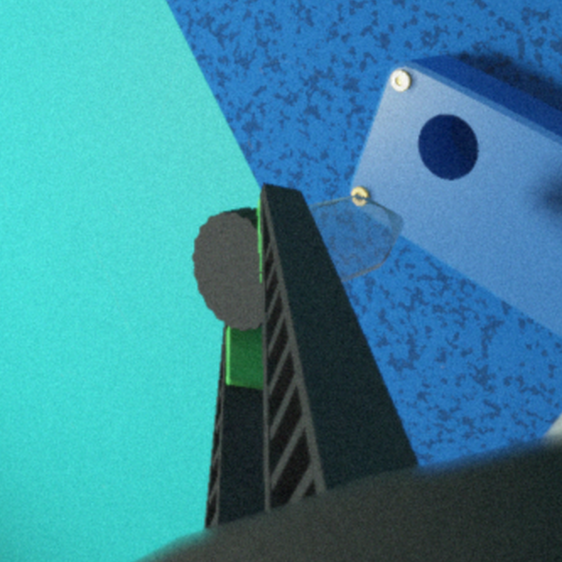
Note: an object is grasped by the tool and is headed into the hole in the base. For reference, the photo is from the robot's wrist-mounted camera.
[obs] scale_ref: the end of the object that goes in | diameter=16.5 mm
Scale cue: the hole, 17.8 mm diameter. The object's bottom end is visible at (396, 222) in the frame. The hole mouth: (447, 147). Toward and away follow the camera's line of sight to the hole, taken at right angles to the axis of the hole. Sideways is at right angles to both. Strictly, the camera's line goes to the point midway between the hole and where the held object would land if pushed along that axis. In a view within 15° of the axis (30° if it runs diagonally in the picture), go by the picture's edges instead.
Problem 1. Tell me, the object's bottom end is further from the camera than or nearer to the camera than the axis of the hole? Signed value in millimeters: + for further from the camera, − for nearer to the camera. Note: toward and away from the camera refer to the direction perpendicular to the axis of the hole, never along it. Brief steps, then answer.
Tip at (396, 222), hole at (447, 147)
Gap along the axis ≈ 31.5 mm
Pushed straight in, it lands at (451, 189)
Its miss has a component of 15.6 px further from the camera
Scale that way ≈ 3.34 px/mm
Offset = 15.6 / 3.34 = 4.7 mm
Answer: 4.7
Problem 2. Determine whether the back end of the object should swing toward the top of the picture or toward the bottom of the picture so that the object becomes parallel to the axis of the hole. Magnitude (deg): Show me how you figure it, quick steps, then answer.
Tip at (396, 222)
50 mm back along its center line: (241, 269)
If it were straight, that would be at (253, 303)
The difference has a component of 36.5 px toward the top of the picture
At about 5.87 px/mm, that's 36.5 / 5.87 = 6.2 mm
Its back end leans asin(6.2 / 50) = 7° that way, so its tip points toward the bottom of the picture
Answer: down, 7°
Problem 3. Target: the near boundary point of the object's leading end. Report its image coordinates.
(403, 219)
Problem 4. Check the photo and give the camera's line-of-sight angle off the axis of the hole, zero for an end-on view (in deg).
27°
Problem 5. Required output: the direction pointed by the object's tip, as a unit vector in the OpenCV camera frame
[0.71, -0.12, 0.69]
